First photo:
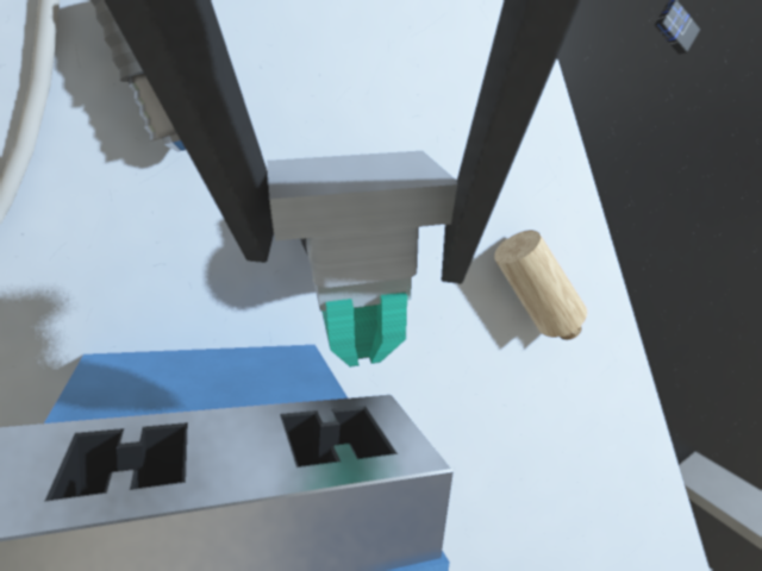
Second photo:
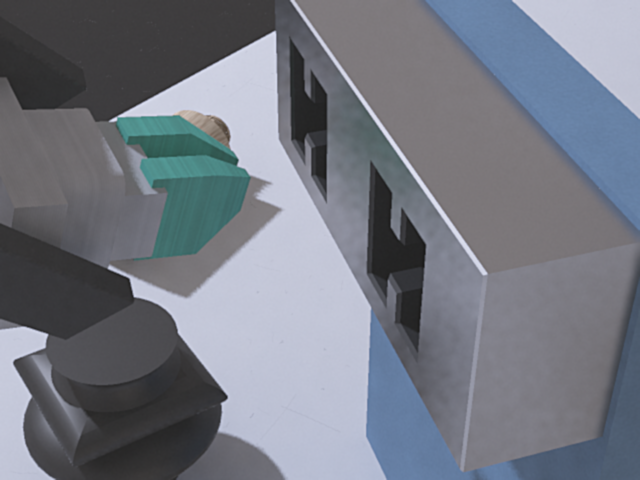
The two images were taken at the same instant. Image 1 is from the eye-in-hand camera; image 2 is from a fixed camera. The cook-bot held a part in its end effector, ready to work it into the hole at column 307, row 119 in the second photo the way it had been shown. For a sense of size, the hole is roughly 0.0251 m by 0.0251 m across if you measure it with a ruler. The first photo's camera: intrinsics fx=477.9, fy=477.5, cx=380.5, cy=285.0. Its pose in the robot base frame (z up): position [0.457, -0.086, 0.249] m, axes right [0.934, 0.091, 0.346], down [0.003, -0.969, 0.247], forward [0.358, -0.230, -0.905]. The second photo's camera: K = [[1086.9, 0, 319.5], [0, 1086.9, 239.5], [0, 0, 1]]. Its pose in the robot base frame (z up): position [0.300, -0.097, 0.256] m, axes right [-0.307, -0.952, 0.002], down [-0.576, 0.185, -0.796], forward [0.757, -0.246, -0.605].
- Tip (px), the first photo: (362, 355)
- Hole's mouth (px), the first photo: (335, 432)
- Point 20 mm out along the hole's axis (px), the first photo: (340, 365)
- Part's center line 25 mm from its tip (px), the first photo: (360, 289)
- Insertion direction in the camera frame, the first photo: [-0.09, 0.97, 0.23]
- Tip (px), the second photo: (237, 181)
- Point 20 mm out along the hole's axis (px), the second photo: (217, 134)
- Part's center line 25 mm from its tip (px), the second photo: (137, 188)
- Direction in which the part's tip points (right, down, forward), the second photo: [0.85, -0.09, 0.52]
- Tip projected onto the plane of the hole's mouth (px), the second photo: (290, 171)
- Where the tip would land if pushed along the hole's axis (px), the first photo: (359, 392)
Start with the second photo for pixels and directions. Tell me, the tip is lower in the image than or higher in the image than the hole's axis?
Lower
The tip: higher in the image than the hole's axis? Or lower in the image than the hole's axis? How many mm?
10.9 mm lower
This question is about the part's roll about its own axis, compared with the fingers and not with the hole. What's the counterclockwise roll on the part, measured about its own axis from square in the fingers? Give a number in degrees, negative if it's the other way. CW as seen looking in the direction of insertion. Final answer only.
18
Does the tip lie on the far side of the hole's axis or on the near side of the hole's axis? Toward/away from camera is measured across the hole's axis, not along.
Far side
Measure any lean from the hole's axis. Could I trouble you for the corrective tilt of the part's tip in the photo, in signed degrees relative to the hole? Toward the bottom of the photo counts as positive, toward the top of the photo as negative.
-6°
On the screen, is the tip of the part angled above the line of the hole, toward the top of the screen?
No
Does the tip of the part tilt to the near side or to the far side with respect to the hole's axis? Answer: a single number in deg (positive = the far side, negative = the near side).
17
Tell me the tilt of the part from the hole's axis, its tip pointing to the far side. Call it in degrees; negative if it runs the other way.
17
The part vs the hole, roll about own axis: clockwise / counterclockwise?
Clockwise
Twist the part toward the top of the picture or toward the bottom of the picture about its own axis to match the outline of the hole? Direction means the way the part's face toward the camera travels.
Up
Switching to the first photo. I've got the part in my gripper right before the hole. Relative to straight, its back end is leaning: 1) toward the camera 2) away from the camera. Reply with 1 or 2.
1
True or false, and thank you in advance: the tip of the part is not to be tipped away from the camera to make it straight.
True
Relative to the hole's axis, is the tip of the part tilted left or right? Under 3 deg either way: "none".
Right
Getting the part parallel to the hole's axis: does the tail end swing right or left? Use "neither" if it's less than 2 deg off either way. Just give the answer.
Right
